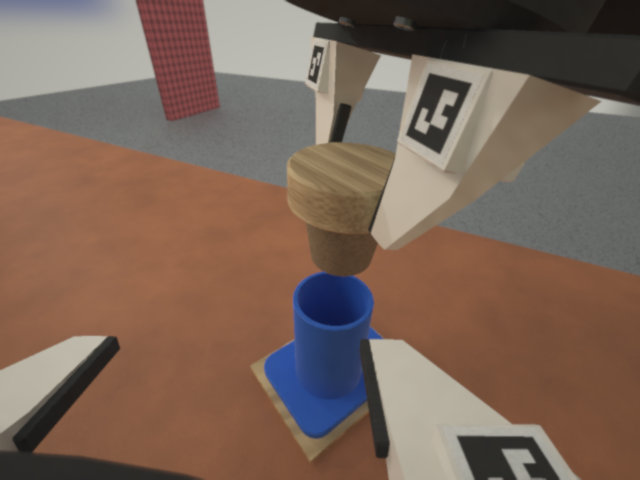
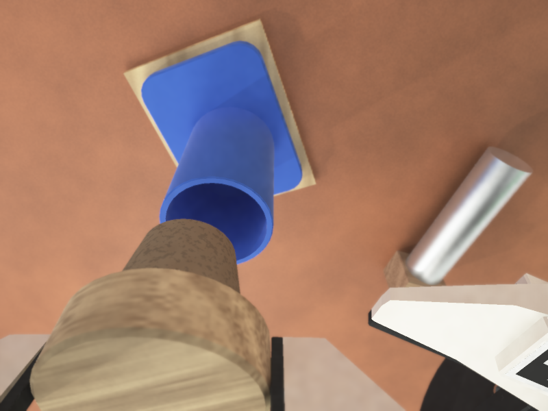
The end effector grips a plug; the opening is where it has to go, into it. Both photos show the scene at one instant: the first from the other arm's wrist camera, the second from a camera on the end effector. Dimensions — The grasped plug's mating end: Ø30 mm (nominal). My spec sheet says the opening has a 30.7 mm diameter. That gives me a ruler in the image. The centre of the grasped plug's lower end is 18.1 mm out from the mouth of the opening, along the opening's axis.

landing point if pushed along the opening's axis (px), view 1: [338, 287]
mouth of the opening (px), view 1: [333, 297]
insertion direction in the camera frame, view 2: [0.01, -0.59, 0.81]
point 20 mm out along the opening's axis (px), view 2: [207, 273]
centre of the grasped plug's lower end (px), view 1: [341, 255]
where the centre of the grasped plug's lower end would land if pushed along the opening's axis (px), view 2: [199, 214]
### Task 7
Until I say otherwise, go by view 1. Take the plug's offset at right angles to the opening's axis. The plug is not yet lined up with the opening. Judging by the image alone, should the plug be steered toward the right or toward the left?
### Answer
Toward the left
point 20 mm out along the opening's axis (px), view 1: [335, 260]
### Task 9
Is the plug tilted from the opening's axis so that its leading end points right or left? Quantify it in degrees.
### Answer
left, 1.0°
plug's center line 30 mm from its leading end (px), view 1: [347, 189]
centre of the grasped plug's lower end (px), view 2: [188, 256]
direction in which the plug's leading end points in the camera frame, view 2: [-0.01, -0.58, 0.81]
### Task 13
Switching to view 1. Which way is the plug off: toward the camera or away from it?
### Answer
Away from the camera, 5.9 mm.
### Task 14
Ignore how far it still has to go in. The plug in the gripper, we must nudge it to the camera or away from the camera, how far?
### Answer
To the camera, 5.9 mm.
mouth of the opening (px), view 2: [216, 225]
